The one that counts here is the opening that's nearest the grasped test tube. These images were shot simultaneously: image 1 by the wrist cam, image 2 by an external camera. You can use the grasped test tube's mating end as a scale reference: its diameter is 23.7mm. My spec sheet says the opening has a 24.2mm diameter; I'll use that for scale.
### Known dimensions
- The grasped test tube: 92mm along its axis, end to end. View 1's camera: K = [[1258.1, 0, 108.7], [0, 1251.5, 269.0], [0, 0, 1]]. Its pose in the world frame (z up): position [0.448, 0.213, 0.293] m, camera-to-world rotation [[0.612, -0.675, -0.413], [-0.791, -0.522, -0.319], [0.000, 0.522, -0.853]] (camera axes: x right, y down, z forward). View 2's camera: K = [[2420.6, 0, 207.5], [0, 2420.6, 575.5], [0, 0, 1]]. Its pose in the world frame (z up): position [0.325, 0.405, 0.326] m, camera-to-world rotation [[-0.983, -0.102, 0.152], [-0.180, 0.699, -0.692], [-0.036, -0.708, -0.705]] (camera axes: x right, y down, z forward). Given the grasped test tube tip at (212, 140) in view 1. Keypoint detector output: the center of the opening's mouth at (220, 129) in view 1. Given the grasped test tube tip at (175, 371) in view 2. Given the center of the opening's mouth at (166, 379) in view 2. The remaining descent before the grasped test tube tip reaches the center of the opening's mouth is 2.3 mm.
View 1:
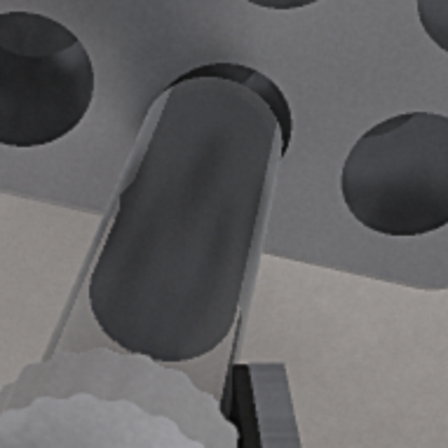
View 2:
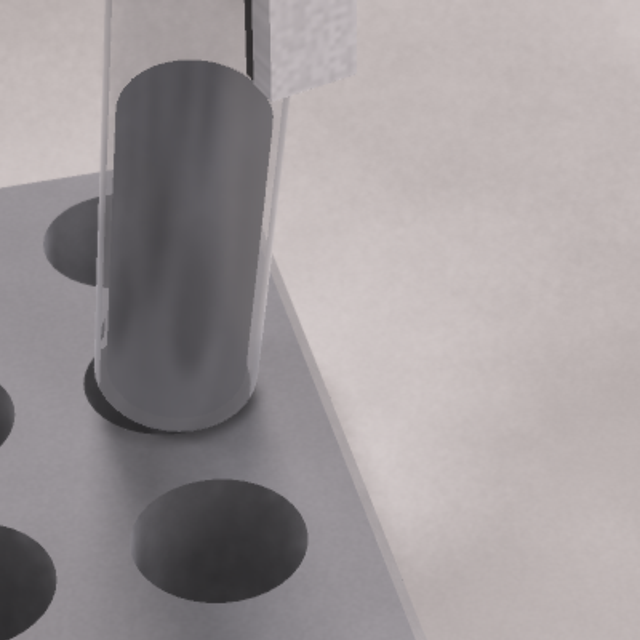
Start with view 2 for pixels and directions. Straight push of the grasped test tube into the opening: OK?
Not yet. Tilt the grasped test tube's tail end 5 degrees to the left and 11 degrees further from the camera, pivoting on its tip. Shift the grasped test tube 1.4 mm to the left and 1.0 mm further from the camera. Then push it straight in.
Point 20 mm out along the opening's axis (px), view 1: (230, 184)
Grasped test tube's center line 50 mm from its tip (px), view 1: (163, 296)
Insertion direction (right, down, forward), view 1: [0.00, -0.52, 0.85]
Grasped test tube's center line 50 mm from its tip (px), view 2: (194, 120)
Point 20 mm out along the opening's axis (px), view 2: (159, 269)
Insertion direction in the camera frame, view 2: [0.04, 0.71, 0.71]
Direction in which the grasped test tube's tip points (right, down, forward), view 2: [-0.06, 0.57, 0.82]
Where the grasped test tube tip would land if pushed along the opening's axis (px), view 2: (176, 383)
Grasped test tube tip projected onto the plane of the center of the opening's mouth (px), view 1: (211, 134)
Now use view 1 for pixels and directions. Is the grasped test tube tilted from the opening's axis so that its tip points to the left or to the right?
Right
